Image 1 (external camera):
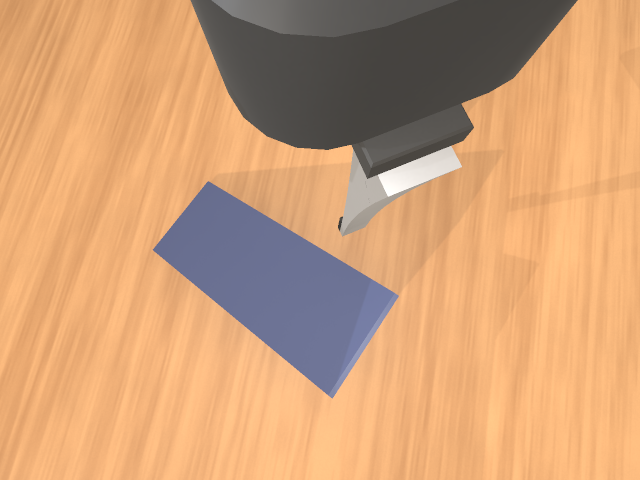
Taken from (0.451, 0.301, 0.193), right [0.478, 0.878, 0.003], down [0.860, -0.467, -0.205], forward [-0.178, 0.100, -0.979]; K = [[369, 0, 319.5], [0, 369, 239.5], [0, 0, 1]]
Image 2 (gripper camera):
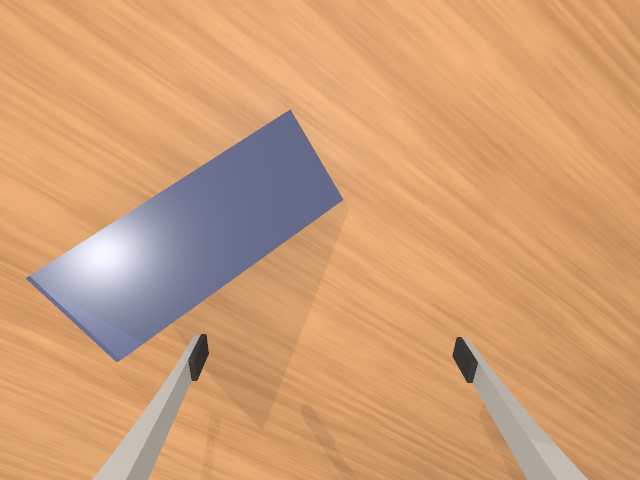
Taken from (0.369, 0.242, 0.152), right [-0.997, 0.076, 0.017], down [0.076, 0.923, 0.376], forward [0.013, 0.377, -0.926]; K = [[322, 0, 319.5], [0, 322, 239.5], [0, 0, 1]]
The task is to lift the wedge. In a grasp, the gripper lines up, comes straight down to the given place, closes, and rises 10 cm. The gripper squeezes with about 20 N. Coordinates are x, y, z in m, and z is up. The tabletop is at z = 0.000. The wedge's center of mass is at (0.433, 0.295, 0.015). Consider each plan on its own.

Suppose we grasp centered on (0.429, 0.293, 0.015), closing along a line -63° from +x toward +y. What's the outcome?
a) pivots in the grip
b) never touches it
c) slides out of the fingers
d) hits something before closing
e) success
e

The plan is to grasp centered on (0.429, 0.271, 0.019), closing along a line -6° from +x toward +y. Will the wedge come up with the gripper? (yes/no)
no

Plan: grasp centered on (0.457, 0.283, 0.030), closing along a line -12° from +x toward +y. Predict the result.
It slips out of the fingers as they lift.
